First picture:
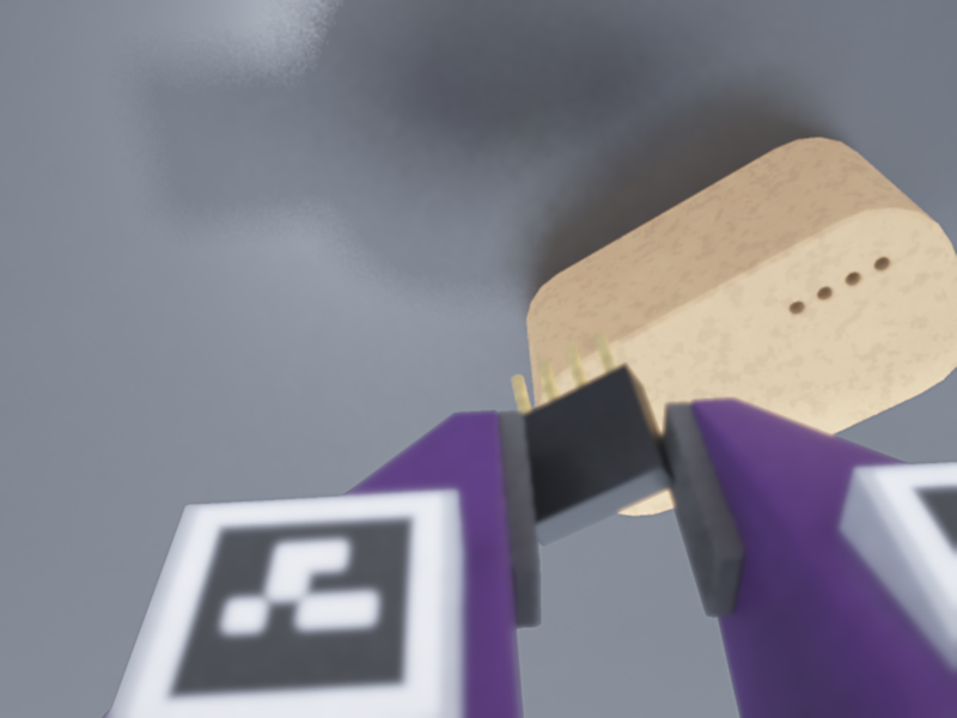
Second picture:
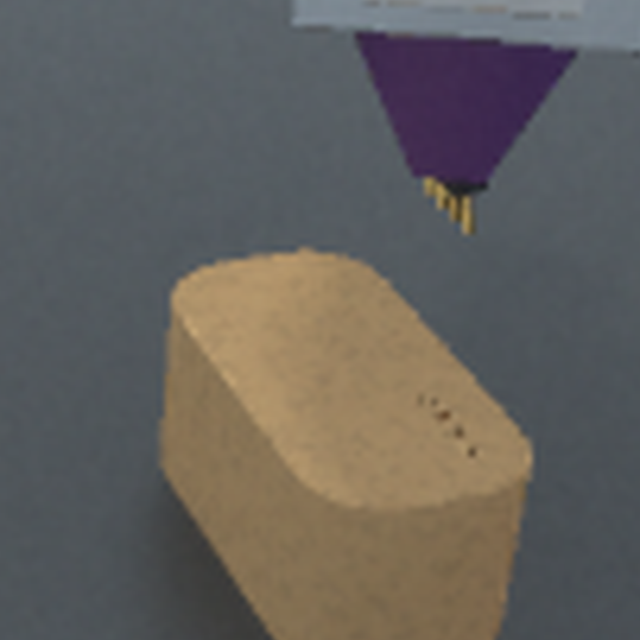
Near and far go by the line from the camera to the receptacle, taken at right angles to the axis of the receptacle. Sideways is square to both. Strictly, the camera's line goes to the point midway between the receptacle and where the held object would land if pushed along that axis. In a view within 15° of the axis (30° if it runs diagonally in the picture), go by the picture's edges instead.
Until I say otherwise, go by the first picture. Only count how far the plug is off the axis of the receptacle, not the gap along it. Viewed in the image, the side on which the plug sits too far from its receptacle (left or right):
Left
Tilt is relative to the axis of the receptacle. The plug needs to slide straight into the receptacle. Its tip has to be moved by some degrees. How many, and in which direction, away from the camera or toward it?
15 degrees, away from the camera.
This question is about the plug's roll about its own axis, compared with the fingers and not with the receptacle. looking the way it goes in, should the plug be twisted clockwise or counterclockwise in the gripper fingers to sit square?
clockwise
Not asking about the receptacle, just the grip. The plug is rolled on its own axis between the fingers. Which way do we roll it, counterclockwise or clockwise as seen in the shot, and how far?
Clockwise, 29°
